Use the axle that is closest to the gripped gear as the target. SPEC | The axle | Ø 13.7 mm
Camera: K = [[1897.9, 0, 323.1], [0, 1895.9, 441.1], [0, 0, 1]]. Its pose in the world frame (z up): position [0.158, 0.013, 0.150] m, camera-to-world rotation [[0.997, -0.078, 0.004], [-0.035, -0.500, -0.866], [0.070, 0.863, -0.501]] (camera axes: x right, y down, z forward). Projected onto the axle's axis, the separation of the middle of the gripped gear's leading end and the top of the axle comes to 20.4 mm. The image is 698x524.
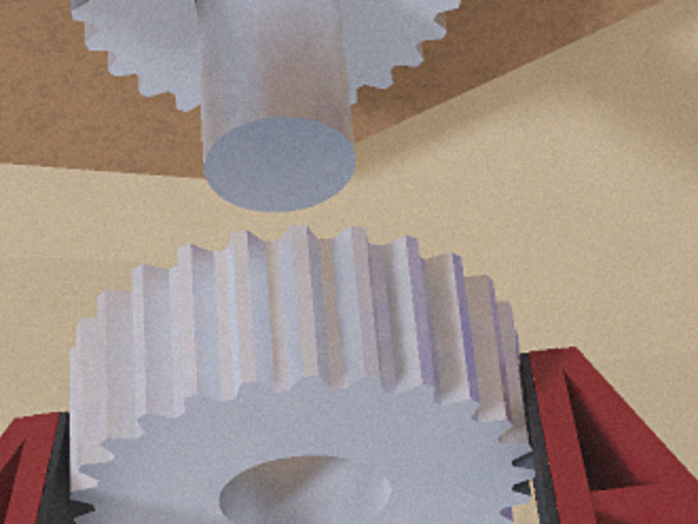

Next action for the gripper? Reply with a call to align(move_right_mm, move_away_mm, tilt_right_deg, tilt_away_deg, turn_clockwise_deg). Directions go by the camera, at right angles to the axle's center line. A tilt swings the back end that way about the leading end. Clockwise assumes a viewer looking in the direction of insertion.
align(0.0, 0.0, 0, -1, 0)

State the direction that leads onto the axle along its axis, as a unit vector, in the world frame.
[0.00, 0.00, -1.00]

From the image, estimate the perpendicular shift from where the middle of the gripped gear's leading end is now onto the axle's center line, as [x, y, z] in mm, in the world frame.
[0.0, 0.0, 0.0]

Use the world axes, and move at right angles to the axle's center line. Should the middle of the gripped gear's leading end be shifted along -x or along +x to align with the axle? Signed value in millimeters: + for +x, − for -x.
0.0

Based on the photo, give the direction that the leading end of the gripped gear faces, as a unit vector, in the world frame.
[0.00, 0.01, -1.00]
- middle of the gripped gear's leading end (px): (294, 357)
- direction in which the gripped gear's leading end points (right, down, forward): [-0.07, -0.87, 0.49]
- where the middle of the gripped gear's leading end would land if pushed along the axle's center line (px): (280, 166)
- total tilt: 1°
